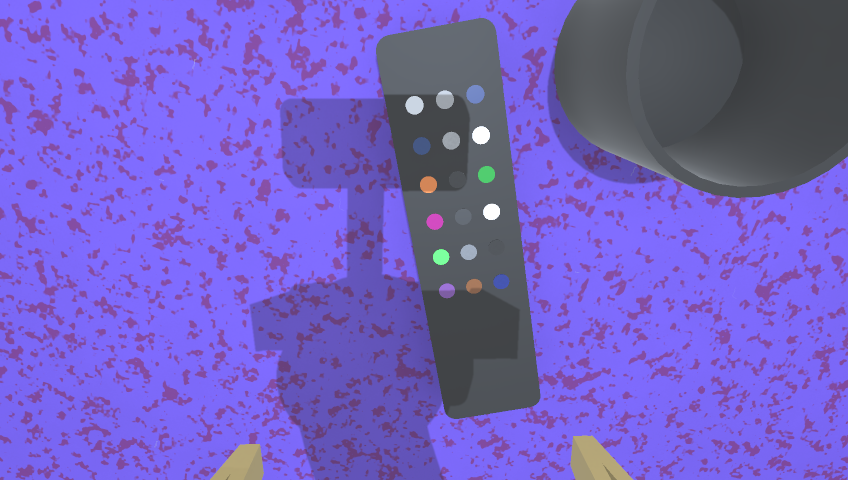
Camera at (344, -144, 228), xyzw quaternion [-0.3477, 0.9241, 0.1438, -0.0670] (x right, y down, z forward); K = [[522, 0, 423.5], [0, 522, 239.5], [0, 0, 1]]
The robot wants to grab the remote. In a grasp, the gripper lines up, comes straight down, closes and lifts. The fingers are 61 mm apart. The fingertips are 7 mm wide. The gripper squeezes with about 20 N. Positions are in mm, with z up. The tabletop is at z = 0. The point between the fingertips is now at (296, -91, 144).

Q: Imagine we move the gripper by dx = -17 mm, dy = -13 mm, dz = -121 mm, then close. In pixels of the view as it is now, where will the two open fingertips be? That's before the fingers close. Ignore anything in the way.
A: (392, 255) and (537, 252)

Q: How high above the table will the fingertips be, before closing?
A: 23 mm

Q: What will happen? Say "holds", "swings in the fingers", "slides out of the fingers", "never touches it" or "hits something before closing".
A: never touches it

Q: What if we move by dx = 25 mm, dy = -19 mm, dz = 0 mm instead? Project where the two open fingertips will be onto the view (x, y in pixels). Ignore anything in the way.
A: (208, 316) and (551, 309)

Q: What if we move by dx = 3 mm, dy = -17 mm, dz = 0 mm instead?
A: (301, 392) and (624, 385)
